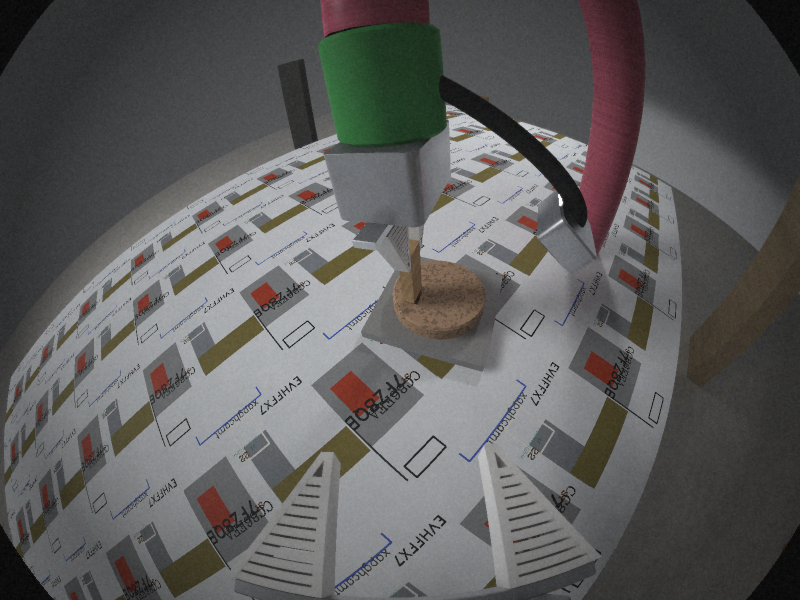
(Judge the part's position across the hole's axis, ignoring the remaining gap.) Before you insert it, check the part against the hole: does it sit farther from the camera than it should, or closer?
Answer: Closer
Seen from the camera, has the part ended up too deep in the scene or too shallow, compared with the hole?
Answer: Too shallow
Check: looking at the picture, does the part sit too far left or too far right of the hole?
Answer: Too far left
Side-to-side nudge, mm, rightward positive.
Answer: 2 mm
